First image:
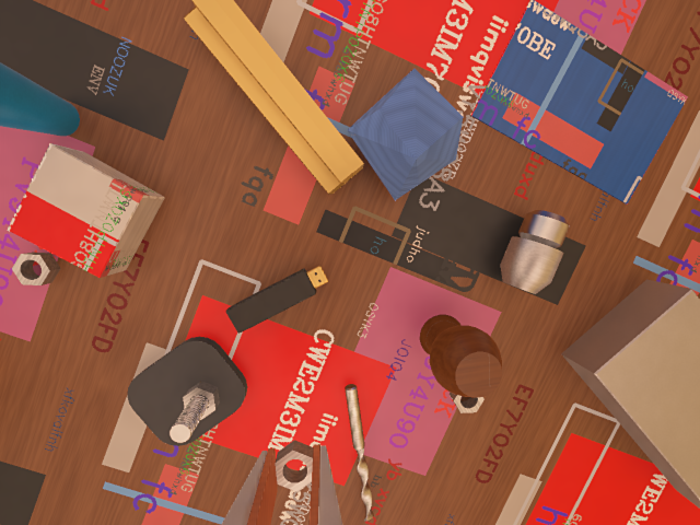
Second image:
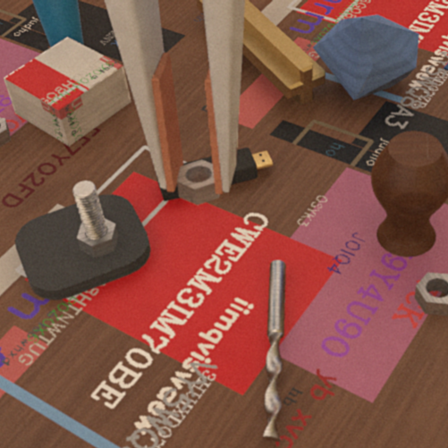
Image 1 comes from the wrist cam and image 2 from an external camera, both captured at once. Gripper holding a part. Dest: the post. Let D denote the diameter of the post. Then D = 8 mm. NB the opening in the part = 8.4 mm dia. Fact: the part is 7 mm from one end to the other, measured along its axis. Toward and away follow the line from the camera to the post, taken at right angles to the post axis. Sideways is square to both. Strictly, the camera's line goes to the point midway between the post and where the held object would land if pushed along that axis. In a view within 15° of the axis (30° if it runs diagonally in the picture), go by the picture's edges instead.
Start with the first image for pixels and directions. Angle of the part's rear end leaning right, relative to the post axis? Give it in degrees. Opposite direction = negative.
-2.0
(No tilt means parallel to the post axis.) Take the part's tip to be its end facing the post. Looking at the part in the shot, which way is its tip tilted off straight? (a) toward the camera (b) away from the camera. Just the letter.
b
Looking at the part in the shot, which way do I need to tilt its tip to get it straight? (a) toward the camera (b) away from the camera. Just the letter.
a
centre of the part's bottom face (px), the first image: (296, 459)
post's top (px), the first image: (180, 433)
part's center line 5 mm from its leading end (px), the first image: (295, 467)
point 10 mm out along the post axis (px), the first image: (169, 450)
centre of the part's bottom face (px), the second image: (200, 190)
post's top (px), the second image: (83, 188)
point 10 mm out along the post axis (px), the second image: (77, 166)
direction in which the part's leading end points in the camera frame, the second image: [0.08, 0.73, 0.68]
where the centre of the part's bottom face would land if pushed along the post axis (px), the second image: (203, 211)
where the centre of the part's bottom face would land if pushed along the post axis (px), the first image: (298, 443)
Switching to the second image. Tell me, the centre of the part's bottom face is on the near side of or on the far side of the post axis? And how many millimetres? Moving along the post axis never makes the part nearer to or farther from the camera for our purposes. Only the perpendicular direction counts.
near side, 23 mm
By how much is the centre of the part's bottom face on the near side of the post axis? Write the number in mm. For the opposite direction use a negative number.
23
